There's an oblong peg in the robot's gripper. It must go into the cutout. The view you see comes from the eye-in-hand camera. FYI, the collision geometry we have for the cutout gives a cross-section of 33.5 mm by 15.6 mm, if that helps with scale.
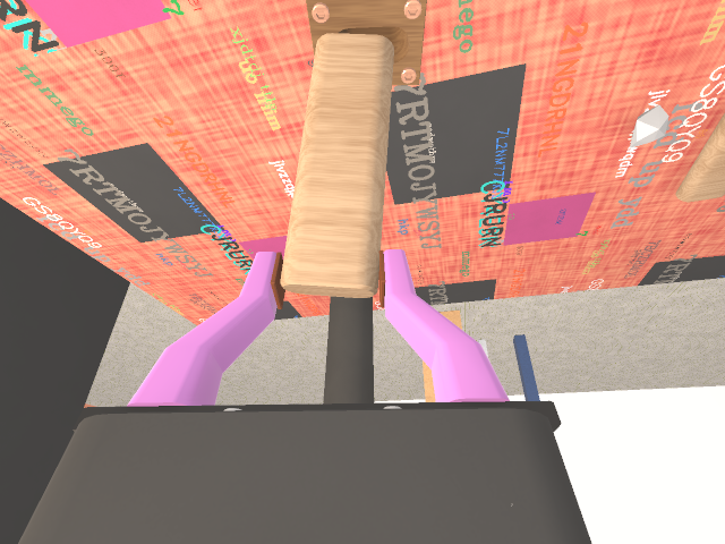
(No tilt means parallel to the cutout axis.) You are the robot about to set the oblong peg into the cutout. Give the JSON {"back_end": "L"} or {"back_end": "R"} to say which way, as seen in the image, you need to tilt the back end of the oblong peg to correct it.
{"back_end": "R"}
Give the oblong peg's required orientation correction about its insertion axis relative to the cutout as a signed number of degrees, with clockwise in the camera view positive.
-1.5°
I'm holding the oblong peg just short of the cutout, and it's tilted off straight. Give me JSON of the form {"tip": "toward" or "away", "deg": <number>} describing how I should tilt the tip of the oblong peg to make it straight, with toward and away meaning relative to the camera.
{"tip": "away", "deg": 13.3}
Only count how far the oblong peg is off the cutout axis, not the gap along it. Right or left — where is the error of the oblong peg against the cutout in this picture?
Left
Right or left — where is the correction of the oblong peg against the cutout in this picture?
Right
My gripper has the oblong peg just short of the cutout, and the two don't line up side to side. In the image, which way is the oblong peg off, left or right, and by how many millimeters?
Left, 6.7 mm
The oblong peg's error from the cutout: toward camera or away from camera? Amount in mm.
Toward camera, 2.3 mm.
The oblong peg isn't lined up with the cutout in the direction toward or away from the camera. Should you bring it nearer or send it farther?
Farther
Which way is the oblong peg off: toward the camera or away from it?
Toward the camera, 2.3 mm.
